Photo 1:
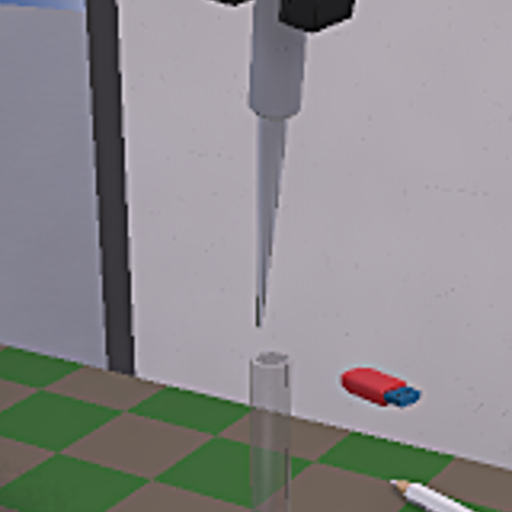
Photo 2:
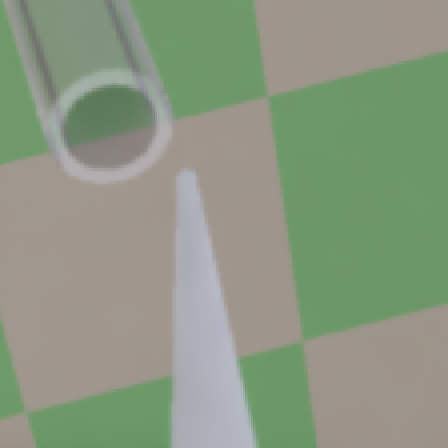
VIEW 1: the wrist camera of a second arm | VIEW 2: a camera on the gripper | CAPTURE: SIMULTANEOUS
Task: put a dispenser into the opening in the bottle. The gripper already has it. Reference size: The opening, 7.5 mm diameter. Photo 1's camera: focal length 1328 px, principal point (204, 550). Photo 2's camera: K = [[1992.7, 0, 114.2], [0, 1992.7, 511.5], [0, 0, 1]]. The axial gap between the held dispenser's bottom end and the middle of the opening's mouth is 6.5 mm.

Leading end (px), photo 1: (259, 326)
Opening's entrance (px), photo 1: (271, 358)
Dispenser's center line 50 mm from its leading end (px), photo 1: (273, 122)
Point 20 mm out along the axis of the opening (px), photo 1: (272, 276)
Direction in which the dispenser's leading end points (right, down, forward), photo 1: [-0.03, 0.75, 0.66]
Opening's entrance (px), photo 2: (110, 127)
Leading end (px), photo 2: (186, 177)
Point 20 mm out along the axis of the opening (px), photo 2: (161, 272)
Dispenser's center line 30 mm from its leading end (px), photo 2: (207, 385)
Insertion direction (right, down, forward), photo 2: [-0.18, -0.65, 0.74]
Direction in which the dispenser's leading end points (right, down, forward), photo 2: [-0.01, -0.58, 0.82]
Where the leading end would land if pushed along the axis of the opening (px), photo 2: (169, 133)
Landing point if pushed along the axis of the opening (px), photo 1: (259, 352)
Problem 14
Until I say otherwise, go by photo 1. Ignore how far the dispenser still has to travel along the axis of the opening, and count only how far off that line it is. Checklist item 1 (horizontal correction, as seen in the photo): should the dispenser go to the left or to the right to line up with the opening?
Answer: Right
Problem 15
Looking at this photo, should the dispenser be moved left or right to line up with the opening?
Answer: It should be moved right.
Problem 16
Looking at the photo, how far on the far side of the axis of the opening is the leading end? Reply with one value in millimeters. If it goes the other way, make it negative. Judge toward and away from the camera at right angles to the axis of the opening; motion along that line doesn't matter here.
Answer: 4
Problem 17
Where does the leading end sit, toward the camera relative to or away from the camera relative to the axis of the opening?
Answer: Away
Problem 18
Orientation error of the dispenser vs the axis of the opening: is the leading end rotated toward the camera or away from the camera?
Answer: Away
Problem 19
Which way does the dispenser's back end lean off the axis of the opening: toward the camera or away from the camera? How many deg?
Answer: Toward, 11°
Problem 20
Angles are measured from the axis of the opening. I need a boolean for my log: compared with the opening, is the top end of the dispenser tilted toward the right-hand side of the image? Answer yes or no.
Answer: yes
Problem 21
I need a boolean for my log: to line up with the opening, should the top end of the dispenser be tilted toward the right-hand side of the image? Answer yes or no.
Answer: no
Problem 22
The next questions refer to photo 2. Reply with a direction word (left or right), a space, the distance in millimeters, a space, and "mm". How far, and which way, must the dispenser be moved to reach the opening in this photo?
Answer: left 4 mm
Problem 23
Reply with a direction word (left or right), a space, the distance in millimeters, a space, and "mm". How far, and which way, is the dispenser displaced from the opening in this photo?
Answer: right 4 mm
